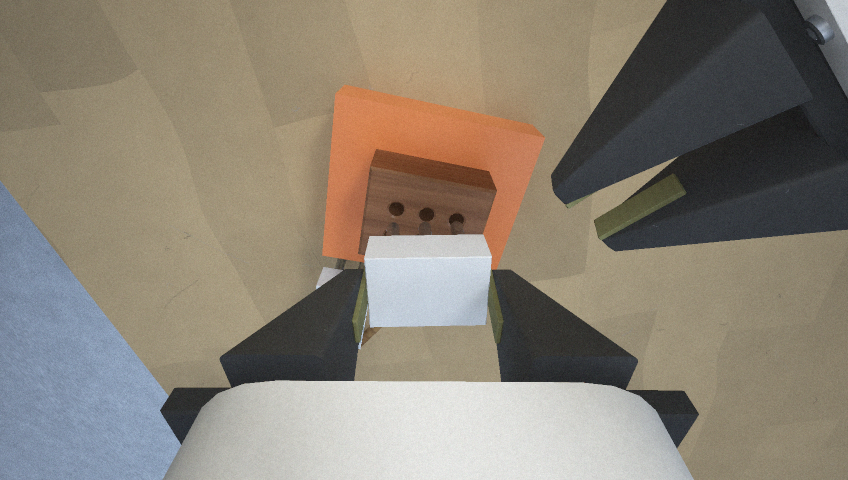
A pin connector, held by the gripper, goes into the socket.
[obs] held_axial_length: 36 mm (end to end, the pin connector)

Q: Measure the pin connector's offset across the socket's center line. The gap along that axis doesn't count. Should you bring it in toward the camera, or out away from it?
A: In toward the camera
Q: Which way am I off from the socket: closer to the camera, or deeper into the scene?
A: Deeper into the scene.
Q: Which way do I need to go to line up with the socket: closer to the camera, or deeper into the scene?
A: Closer to the camera.
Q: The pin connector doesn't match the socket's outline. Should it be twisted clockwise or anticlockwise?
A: clockwise
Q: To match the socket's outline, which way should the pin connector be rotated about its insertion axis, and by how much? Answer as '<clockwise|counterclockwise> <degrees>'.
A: clockwise 12
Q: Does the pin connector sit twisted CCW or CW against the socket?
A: It sits twisted 12° CCW.
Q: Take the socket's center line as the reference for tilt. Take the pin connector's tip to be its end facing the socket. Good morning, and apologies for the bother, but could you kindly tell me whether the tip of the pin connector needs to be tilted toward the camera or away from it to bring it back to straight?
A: Toward
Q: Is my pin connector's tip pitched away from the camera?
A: Yes.
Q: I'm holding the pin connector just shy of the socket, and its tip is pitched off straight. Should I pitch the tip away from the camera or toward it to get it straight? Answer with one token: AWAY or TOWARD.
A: TOWARD
